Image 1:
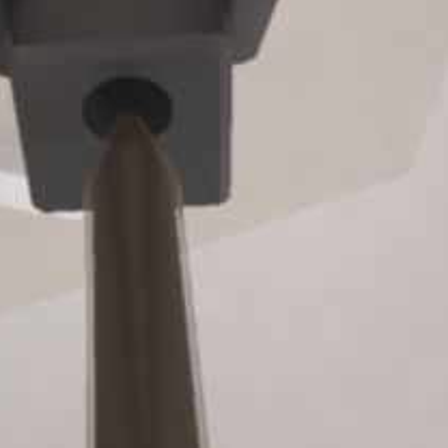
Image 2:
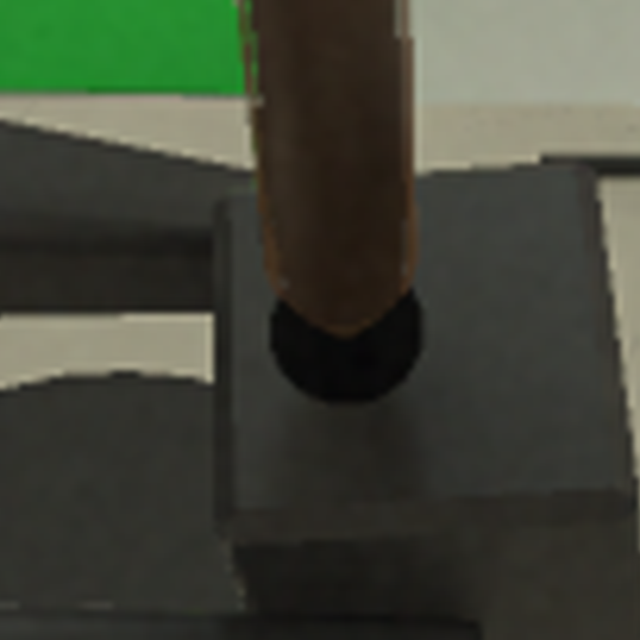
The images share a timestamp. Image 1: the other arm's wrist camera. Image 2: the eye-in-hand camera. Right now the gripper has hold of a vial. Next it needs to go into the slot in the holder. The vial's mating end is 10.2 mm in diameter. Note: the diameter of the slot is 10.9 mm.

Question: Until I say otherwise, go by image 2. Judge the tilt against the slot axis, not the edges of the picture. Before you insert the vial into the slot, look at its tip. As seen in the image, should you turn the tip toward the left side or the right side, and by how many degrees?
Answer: The right side, 5 degrees
